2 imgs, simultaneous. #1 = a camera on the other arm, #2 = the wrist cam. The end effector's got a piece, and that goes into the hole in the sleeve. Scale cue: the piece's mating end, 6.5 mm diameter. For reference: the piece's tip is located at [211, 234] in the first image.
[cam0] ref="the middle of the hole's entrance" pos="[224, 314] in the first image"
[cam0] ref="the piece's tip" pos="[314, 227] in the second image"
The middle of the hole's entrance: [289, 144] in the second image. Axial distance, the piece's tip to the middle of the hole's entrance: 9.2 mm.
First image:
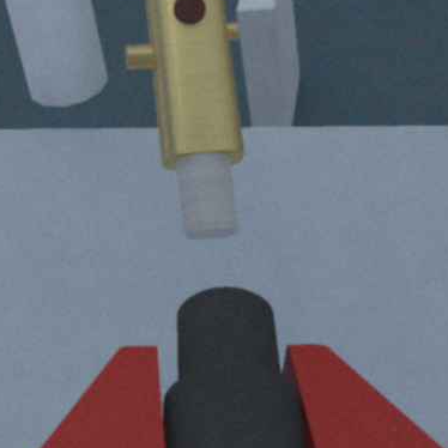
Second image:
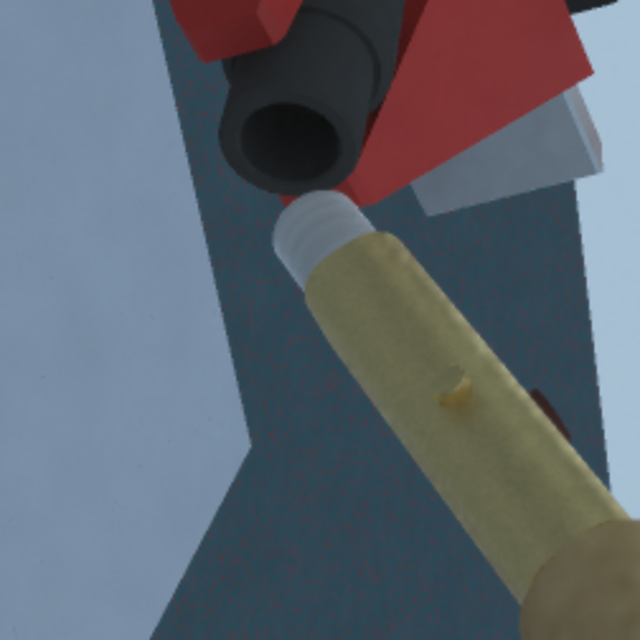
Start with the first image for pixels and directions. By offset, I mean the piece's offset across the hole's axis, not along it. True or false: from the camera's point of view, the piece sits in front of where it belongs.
True
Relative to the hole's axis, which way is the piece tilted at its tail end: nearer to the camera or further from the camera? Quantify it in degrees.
Nearer, 30.6°
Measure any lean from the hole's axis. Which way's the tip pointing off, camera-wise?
Away from the camera.
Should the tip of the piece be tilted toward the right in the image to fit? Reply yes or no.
no
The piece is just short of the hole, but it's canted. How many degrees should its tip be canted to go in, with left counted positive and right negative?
+3.1°
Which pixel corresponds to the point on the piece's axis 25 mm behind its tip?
[188, 37]
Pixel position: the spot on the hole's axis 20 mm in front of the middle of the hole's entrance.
[216, 183]
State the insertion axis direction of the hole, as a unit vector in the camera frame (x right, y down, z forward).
[-0.05, 0.62, -0.79]
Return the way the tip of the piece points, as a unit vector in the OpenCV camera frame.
[0.07, 0.93, -0.37]
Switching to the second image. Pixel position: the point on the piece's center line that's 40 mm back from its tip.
[601, 595]
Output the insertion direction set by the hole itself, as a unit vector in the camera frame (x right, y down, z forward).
[-0.02, -0.61, 0.79]
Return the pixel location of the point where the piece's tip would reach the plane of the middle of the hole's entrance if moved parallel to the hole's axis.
[329, 148]
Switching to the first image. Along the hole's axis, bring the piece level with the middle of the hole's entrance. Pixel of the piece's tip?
[215, 299]
